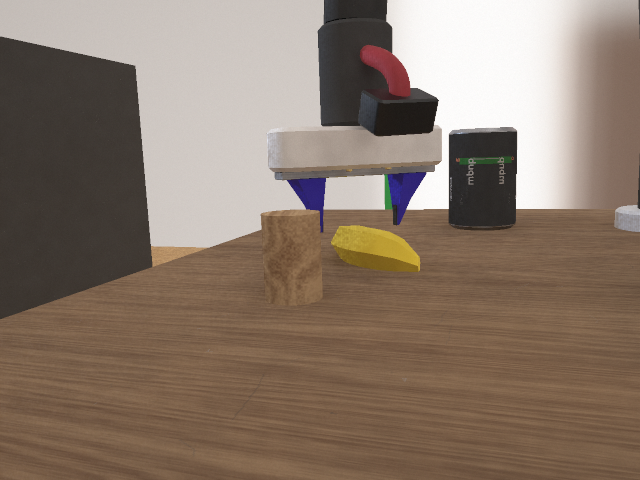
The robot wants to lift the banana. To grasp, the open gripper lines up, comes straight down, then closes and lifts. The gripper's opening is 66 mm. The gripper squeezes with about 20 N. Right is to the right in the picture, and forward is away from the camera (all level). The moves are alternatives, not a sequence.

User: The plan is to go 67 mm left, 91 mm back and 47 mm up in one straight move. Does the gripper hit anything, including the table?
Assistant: No

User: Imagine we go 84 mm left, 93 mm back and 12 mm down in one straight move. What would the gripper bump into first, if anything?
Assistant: The banana

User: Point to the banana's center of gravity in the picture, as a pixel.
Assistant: [364, 246]

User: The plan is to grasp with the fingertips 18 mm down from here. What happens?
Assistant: It's held firmly, and lifts cleanly.

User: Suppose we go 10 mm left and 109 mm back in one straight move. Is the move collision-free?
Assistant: No.

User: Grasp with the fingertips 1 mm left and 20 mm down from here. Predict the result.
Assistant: It's held firmly, and lifts cleanly.

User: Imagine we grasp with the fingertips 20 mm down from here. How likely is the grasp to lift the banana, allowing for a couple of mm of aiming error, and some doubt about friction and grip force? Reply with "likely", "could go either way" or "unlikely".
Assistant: likely

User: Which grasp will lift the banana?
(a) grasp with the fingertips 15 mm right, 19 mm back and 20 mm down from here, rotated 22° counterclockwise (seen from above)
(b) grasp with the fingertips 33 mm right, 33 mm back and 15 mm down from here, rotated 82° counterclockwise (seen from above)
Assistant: (a)

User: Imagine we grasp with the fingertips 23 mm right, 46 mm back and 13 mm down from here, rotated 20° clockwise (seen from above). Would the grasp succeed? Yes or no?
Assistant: No

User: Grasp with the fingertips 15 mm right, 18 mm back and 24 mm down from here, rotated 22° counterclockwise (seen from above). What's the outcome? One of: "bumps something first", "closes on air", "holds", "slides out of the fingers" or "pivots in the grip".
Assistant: holds

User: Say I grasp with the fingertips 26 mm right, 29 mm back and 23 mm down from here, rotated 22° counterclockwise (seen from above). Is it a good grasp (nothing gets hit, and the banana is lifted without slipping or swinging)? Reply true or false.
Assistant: true
